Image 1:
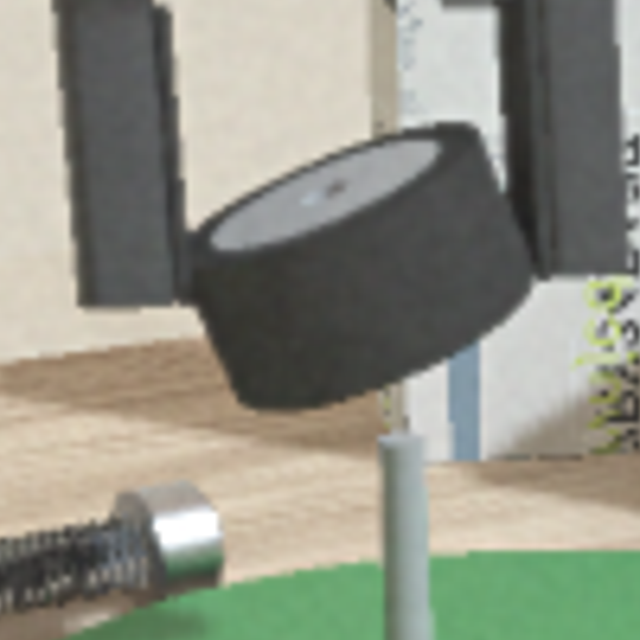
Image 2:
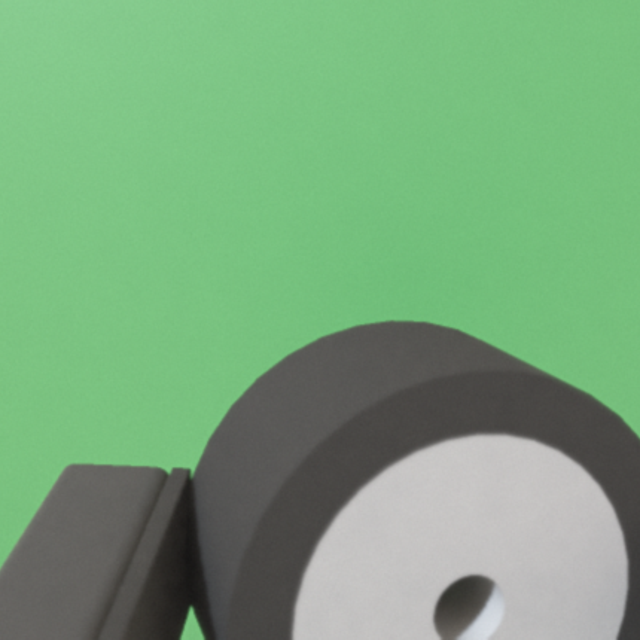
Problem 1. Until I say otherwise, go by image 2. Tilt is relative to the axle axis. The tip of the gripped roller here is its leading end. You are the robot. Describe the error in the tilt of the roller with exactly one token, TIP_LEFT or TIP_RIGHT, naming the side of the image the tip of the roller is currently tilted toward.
TIP_LEFT

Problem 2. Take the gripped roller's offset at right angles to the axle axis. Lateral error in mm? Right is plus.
2.2 mm

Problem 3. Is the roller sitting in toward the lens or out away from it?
in

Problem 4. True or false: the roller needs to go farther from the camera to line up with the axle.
True
